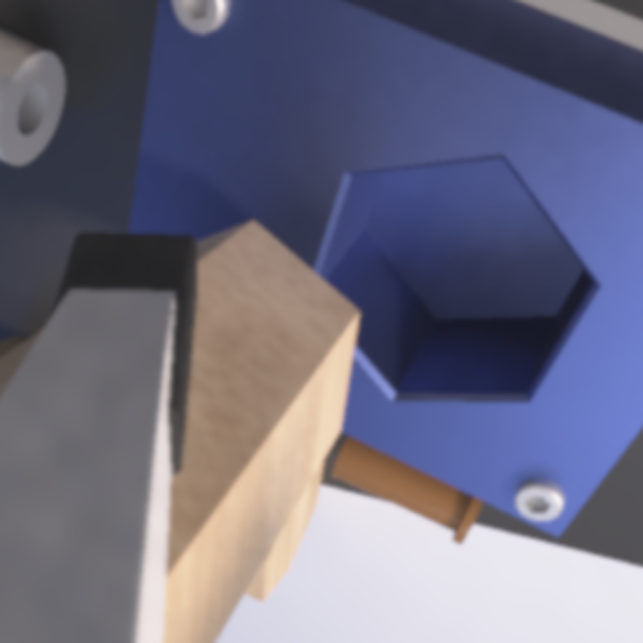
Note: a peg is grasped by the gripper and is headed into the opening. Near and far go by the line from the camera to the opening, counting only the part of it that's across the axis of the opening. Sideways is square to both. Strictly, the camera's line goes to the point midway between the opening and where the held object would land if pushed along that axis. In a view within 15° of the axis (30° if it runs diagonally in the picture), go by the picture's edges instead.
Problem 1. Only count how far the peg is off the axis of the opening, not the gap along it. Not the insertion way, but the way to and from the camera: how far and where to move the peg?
17.4 mm closer to the camera
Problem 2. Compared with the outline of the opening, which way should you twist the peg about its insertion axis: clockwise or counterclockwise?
Twist it clockwise.
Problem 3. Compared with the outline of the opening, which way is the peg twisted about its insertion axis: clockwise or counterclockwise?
It's twisted counterclockwise.
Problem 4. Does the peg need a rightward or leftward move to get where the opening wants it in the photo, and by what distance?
Rightward, 16.8 mm
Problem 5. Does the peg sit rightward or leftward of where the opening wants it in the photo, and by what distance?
Leftward, 16.8 mm
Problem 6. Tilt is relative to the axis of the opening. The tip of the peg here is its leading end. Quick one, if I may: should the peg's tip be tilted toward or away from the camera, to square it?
Toward
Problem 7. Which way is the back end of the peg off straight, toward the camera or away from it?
Toward the camera, by 11°.
